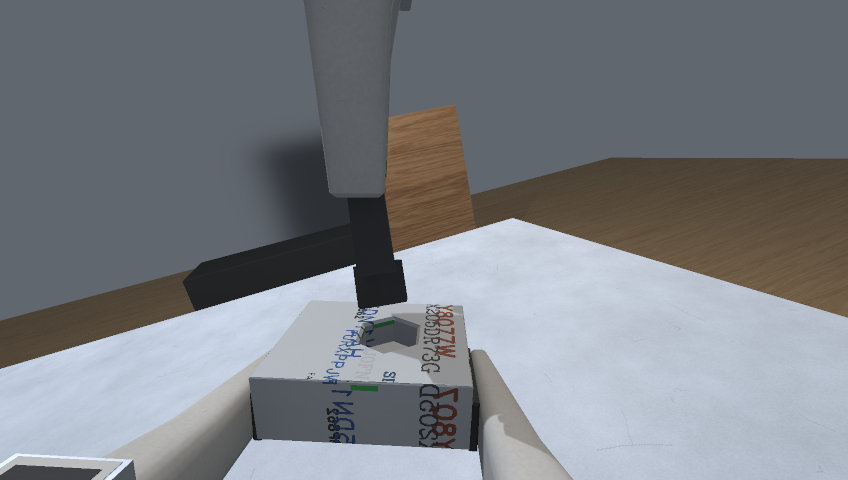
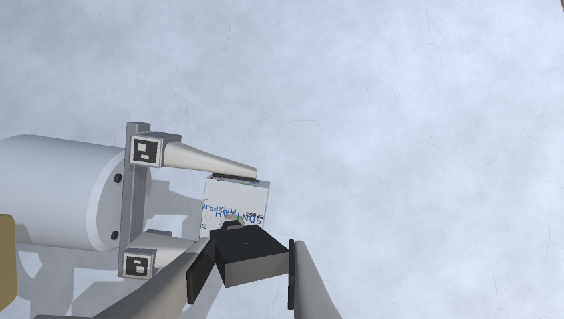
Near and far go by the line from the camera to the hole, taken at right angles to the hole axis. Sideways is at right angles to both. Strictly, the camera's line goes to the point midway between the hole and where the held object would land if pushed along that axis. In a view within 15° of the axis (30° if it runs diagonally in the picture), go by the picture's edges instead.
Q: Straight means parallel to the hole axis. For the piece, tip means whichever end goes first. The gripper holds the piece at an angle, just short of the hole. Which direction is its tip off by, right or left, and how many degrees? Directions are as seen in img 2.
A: Left, 19 degrees
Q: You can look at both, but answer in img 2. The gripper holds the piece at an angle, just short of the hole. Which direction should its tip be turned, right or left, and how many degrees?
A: Right, 19 degrees
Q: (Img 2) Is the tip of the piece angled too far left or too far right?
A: Too far left
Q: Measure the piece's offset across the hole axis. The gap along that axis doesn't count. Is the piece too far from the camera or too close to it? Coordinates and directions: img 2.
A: Too close to the camera, by 2 mm.
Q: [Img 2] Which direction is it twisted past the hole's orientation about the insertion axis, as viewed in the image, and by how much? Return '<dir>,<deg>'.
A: counterclockwise,8
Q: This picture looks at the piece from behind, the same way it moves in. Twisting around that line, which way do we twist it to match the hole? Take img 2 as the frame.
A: Clockwise.
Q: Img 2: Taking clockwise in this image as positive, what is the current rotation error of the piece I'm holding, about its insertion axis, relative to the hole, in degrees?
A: -8°
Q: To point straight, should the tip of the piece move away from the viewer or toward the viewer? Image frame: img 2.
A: toward
